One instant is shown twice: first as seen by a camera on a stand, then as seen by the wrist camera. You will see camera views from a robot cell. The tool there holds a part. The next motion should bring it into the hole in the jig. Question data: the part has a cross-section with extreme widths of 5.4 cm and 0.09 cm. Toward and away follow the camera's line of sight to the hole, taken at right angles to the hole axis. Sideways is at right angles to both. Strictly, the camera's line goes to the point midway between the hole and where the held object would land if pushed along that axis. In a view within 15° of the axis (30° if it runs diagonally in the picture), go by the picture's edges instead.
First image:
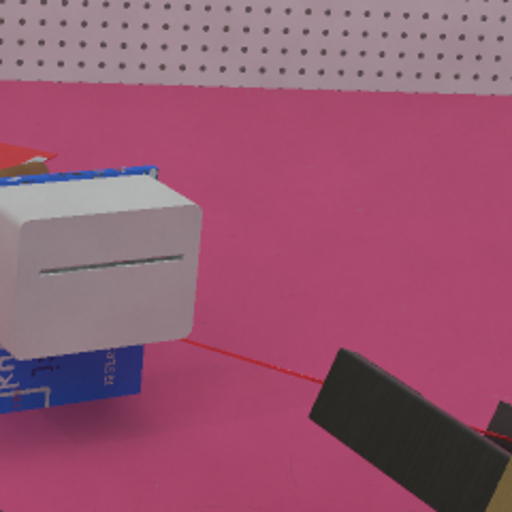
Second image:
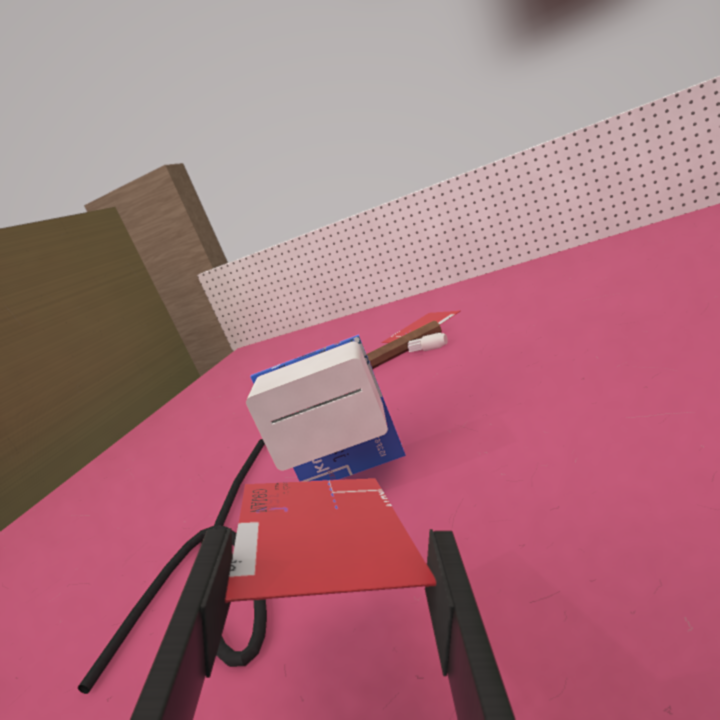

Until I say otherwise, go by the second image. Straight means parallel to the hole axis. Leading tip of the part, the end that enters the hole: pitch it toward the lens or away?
Toward the lens

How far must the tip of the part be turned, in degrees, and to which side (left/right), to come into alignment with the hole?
6 degrees, right

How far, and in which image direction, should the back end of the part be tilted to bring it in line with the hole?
6° to the left

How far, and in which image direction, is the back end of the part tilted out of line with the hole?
6° to the right

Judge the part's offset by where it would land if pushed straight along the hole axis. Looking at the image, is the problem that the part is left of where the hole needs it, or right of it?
It's right of it.

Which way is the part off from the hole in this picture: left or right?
right

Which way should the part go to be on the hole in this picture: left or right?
left

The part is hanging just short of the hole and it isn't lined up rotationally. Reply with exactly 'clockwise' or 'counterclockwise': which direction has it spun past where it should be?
clockwise

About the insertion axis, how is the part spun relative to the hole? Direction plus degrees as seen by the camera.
CW 22°

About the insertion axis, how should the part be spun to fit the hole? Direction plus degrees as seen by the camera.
CCW 22°
